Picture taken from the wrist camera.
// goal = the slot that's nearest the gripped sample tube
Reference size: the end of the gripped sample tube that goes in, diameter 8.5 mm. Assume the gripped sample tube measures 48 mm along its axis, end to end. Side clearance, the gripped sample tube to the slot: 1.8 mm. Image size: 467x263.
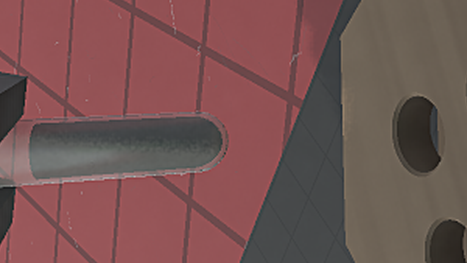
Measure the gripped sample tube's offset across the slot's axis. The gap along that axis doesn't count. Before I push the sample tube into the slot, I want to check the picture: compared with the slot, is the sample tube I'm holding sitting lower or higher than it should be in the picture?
higher
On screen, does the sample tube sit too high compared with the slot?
Yes
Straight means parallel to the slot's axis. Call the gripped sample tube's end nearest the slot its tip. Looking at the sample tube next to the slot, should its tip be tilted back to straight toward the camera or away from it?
Its tip should be tilted back away from the camera.
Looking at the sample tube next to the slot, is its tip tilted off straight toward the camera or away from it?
Its tip is tilted off toward the camera.
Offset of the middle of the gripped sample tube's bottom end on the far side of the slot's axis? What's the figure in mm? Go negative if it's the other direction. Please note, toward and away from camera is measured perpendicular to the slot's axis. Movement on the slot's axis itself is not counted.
+5.2
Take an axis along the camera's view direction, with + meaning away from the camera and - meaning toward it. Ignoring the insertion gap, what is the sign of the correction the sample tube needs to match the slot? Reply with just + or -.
-
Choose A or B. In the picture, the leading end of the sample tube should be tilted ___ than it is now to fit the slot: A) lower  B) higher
B
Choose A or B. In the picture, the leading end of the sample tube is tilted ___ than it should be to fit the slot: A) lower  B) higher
A
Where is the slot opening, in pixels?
(417, 134)
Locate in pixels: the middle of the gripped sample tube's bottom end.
(225, 140)
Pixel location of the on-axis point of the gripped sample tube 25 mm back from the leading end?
(49, 150)
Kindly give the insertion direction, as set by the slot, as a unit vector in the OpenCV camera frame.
[0.77, -0.02, 0.64]
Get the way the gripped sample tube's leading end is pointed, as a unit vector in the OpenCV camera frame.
[0.82, 0.03, 0.58]
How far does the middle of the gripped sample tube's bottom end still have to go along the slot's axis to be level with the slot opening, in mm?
30.9 mm
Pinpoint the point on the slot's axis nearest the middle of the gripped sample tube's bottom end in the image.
(246, 160)
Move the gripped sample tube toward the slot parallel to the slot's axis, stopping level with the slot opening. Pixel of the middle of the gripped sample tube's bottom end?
(394, 117)
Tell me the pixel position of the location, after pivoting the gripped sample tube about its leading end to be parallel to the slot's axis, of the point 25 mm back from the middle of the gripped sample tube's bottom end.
(54, 162)
